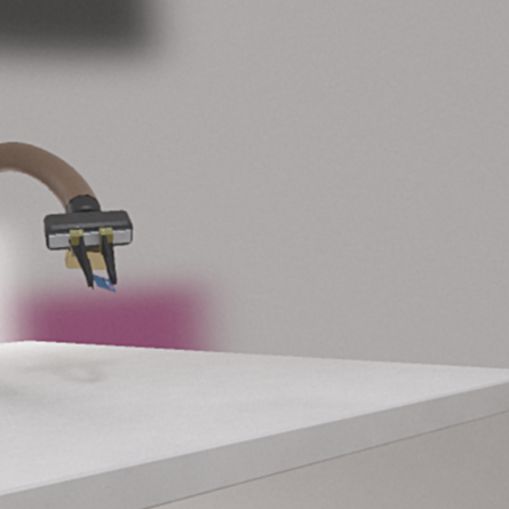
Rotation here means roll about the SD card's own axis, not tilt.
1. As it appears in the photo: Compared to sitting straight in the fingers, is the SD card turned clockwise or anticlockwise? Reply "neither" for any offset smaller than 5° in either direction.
Clockwise
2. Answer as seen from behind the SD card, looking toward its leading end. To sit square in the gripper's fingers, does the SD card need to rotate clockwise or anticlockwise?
Clockwise
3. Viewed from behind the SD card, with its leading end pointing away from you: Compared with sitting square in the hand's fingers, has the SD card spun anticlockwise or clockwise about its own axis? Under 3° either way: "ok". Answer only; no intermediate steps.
Anticlockwise
